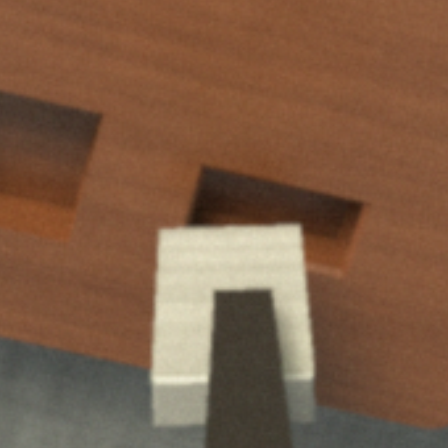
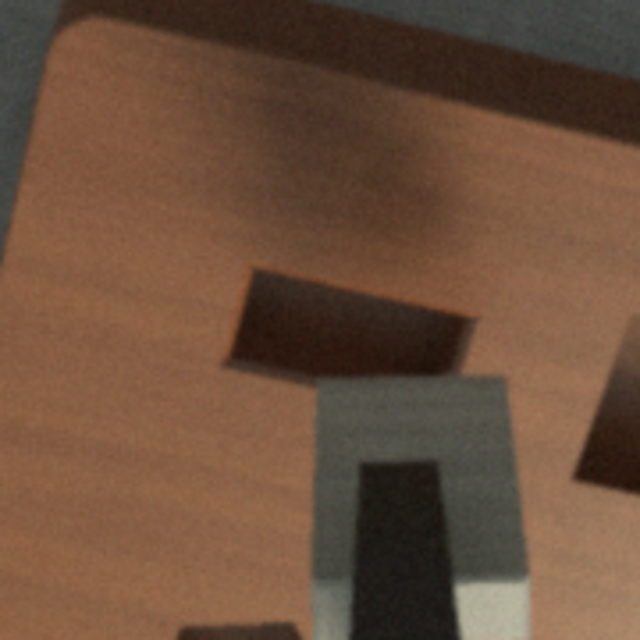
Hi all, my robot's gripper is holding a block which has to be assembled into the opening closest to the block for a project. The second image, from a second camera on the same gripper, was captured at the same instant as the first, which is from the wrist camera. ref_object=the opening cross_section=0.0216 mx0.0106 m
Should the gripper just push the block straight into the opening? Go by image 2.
No. Roll the block 17° clockwise, as seen from its rear end. Shift the block 6.0 mm left and 1.8 mm closer to the camera. Then push it straight in.
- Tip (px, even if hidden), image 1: [230, 247]
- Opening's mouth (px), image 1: [274, 222]
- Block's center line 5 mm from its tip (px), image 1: [230, 269]
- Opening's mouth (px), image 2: [348, 341]
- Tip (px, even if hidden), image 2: [411, 404]
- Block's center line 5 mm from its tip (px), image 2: [413, 433]
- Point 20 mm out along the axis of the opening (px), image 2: [347, 456]
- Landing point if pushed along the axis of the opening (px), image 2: [409, 356]
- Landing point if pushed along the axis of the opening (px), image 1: [229, 211]
